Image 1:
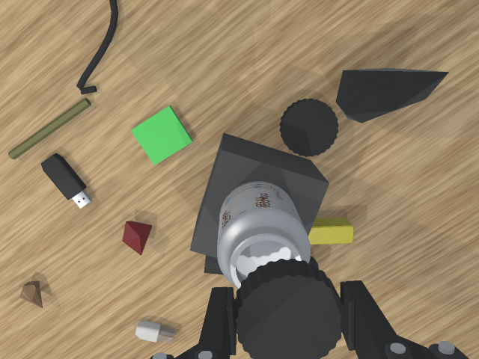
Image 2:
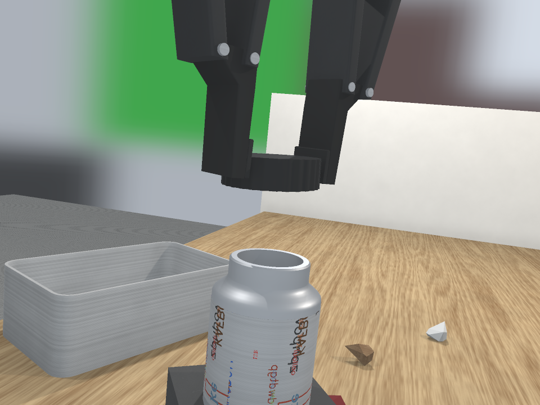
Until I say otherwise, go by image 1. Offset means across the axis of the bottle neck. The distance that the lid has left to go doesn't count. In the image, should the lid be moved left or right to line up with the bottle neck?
Left
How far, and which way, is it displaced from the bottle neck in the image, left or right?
5.7 mm right
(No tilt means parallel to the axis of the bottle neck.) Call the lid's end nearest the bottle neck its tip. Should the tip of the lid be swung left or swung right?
It should be swung right.
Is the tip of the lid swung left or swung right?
It's swung left.
